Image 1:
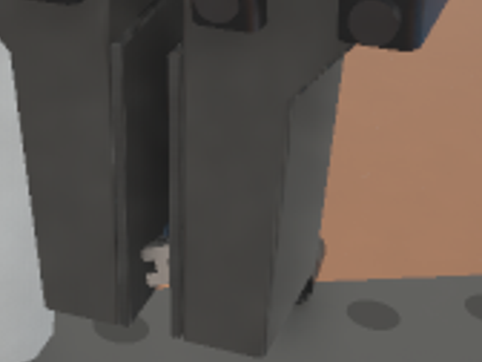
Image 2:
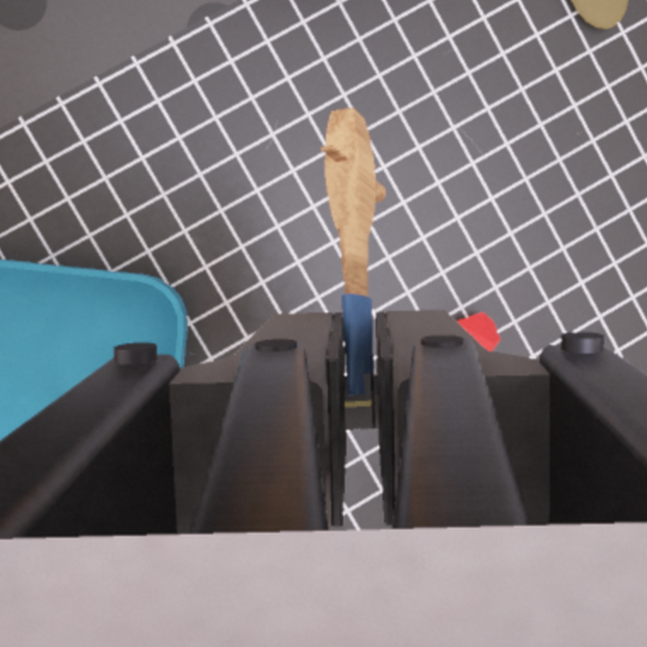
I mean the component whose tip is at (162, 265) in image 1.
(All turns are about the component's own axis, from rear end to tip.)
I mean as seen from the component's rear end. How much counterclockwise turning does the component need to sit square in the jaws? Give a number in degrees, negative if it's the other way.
19
